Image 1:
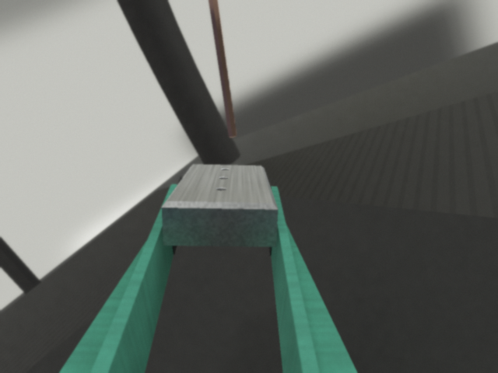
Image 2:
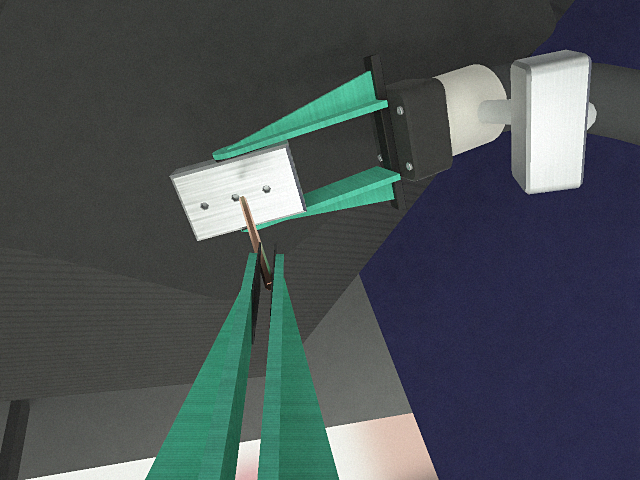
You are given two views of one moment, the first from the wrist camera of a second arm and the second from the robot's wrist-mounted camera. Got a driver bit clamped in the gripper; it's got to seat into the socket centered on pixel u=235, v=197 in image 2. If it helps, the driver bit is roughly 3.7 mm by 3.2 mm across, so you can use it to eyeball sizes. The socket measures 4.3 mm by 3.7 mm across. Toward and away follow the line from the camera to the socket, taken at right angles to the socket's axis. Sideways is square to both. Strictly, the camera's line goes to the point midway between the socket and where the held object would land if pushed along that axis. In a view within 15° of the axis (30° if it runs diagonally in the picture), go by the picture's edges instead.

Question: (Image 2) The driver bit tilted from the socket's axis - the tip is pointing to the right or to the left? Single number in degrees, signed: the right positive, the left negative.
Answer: -13.2
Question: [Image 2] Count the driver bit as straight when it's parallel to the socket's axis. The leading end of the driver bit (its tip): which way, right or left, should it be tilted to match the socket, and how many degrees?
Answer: Right, 13.2°
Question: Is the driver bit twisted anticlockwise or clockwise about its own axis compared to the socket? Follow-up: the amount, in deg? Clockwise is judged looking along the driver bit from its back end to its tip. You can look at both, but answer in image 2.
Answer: Hard to tell from this view: probably between 8.0° clockwise and 28.0° anticlockwise. A closer look or another angle would help.
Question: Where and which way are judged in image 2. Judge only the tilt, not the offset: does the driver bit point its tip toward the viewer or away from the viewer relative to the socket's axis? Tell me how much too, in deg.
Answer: 1.4° toward
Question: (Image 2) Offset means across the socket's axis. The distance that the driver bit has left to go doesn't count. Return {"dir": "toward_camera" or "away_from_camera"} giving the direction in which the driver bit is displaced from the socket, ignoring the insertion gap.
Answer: {"dir": "toward_camera"}
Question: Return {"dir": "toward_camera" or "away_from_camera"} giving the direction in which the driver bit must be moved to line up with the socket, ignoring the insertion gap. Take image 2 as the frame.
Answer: {"dir": "away_from_camera"}
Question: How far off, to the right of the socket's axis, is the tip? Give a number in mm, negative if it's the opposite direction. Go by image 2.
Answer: +3.6
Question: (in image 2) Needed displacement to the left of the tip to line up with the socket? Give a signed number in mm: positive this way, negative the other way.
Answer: +3.6
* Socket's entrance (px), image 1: [223, 177]
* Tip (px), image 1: [232, 136]
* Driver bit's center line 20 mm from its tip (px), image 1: [225, 86]
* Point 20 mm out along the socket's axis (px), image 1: [223, 133]
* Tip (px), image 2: [242, 198]
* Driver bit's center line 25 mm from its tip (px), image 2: [249, 221]
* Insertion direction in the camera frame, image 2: [-0.08, -0.40, 0.91]
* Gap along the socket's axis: 19.8 mm
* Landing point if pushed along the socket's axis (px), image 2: [245, 187]
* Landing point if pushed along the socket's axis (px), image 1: [232, 182]
